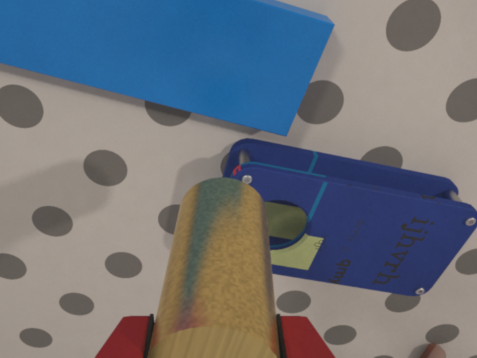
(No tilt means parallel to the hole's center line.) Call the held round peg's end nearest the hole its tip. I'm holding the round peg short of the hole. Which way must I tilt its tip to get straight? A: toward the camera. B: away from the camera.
A
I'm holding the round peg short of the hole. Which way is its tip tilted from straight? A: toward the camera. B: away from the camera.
B
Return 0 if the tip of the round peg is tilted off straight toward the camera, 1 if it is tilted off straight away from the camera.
1
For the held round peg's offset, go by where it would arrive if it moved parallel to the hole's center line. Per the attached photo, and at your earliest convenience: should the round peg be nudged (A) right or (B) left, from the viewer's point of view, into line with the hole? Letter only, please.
A
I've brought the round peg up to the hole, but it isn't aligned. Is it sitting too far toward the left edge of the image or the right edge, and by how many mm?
The left edge, 17.9 mm
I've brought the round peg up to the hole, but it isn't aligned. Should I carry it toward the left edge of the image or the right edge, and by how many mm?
The right edge, 17.9 mm
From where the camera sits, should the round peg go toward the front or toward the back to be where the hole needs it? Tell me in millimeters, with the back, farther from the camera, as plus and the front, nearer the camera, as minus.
+39.3 mm
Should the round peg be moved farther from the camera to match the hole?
Yes
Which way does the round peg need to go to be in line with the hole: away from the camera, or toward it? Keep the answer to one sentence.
It needs to go away from the camera.
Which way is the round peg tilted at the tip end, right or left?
Right
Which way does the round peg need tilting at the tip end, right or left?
Left
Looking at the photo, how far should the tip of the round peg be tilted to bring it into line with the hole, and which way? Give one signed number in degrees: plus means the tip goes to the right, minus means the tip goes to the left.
-3°
